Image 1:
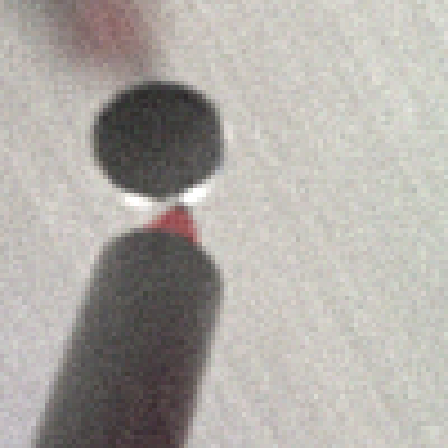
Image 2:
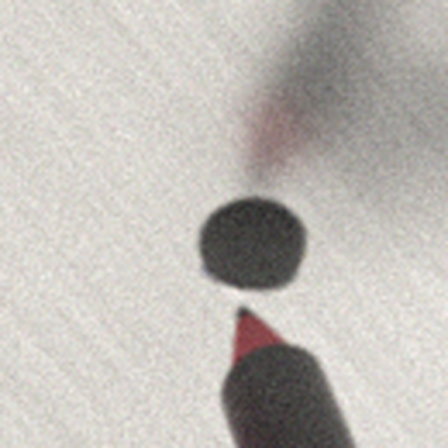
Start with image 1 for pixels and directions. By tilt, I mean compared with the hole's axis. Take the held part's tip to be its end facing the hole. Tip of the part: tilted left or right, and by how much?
Right by 11.8°

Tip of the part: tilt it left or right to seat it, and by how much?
Left by 11.8°

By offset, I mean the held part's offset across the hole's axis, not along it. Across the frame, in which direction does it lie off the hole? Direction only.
right
